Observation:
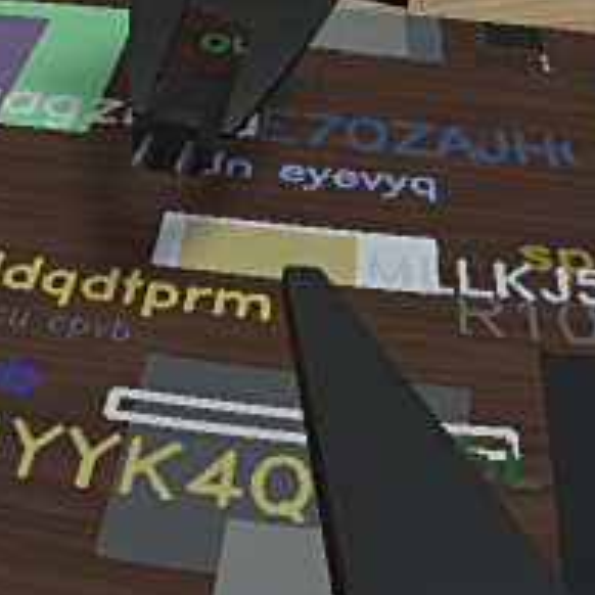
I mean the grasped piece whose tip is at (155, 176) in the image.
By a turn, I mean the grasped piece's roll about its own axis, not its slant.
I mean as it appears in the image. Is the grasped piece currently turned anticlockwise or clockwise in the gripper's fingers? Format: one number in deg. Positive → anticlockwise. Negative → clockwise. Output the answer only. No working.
5
